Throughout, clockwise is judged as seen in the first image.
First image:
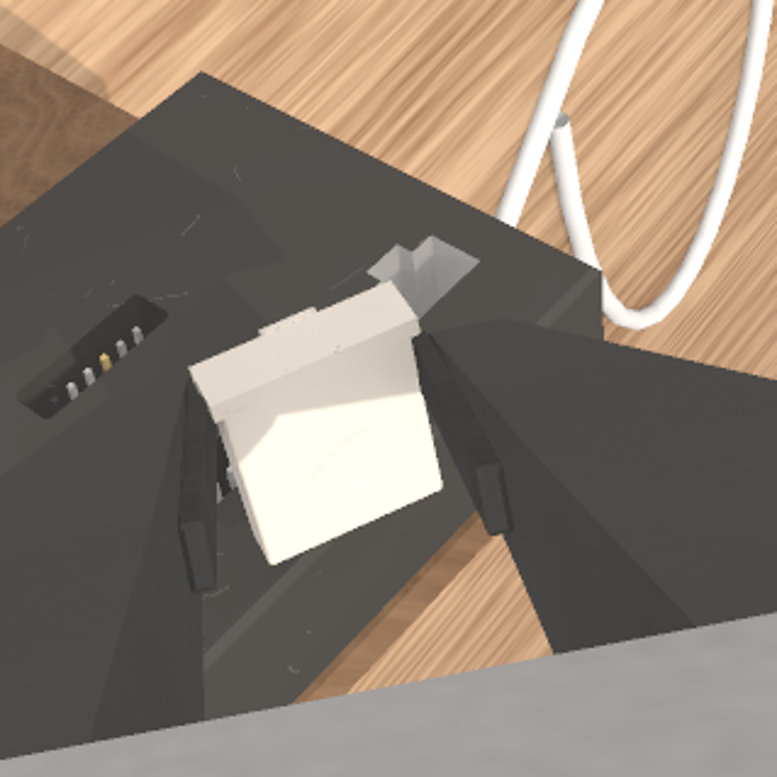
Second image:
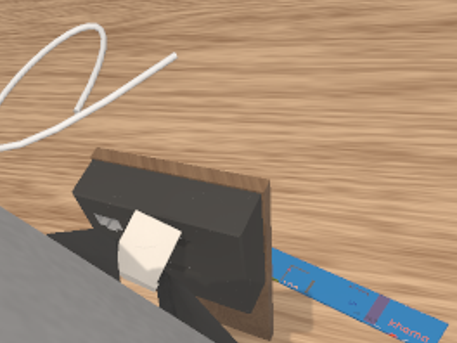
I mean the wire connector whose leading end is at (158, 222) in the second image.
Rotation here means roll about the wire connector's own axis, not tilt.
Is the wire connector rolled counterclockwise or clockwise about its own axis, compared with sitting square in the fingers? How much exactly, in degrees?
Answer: Counterclockwise, 14°

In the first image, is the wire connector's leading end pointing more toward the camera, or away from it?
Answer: Away

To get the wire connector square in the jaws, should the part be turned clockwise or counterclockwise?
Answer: Clockwise
